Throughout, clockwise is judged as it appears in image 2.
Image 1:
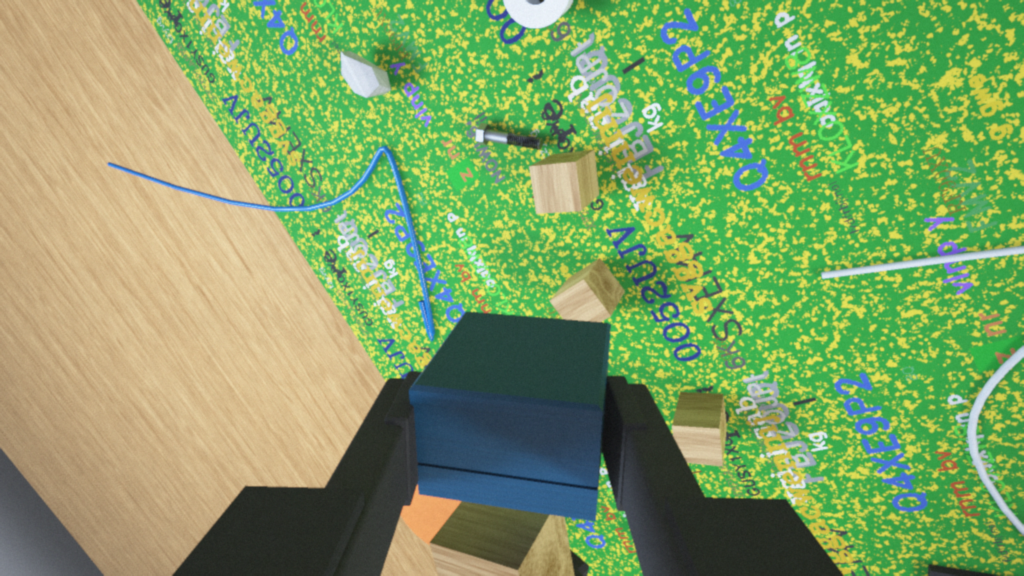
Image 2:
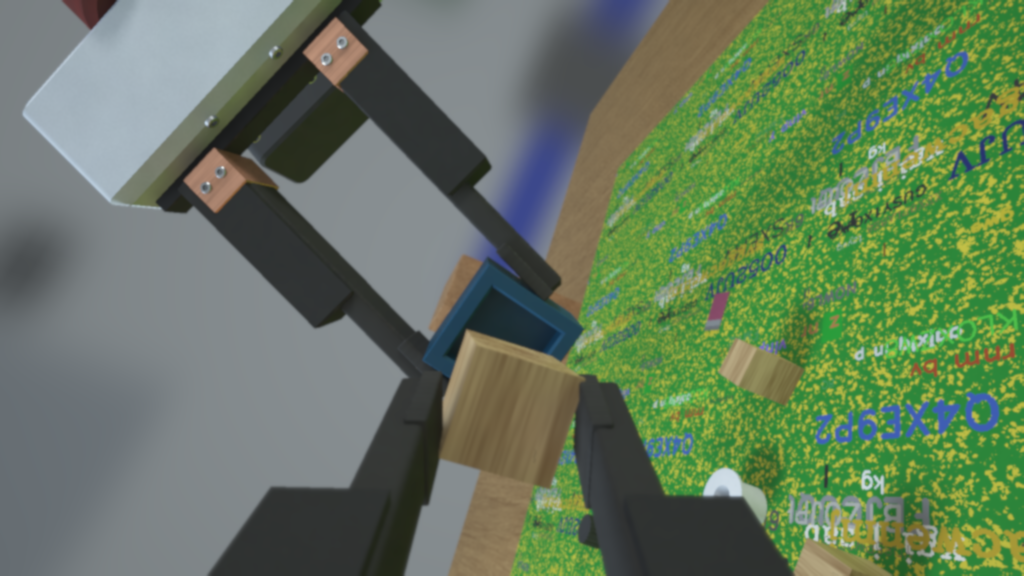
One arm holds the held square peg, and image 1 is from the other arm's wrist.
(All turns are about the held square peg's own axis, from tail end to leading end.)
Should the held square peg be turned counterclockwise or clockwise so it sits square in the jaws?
counterclockwise
